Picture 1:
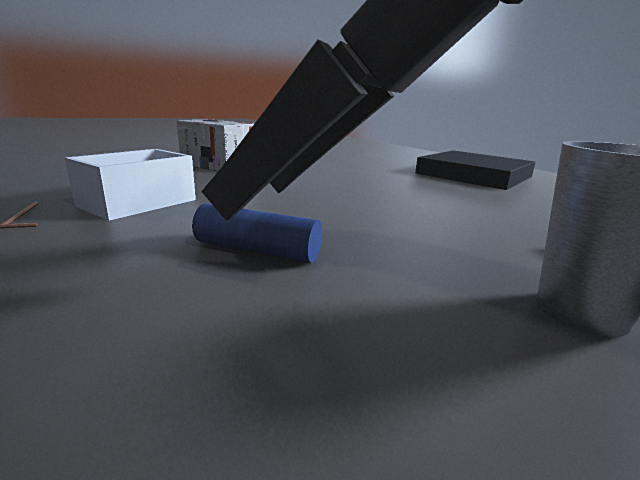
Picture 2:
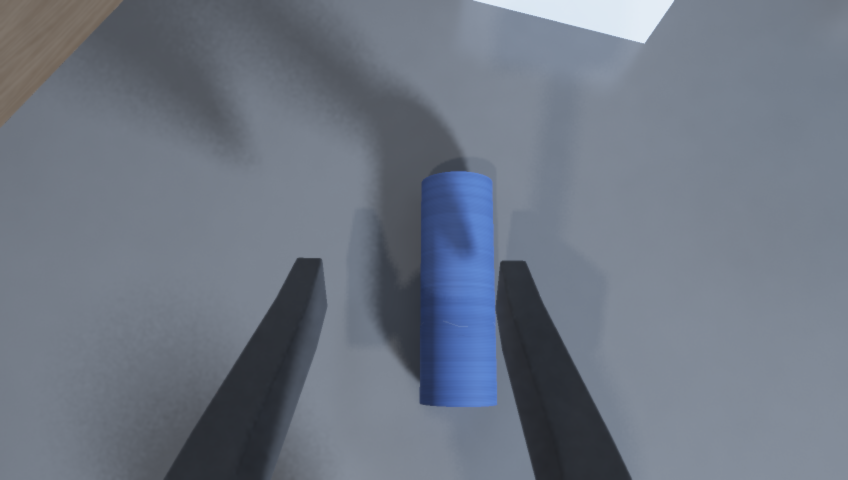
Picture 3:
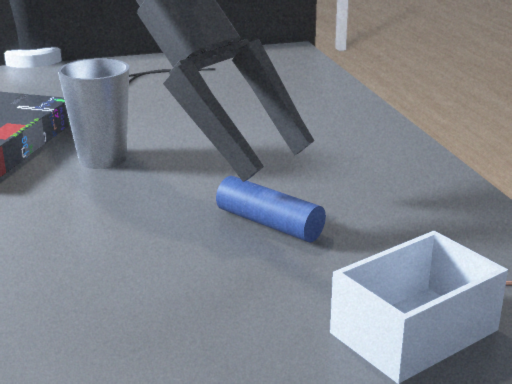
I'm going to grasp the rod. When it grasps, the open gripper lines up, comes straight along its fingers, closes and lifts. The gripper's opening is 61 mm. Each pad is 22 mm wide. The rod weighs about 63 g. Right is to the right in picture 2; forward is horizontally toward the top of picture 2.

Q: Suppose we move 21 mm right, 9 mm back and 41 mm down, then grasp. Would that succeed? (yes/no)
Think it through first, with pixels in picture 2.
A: Open fingertips: (391, 318) and (535, 320)
Their height above the table: 10 mm
Way in: clear.
The fingers overlap it by 38 mm from their tips.
Width at the pads: 31 mm
Once gripped, the pads press on it head-on.
Weight: about 63 g
Center of mass: (457, 288)
The pads can hold that.
Answer: yes
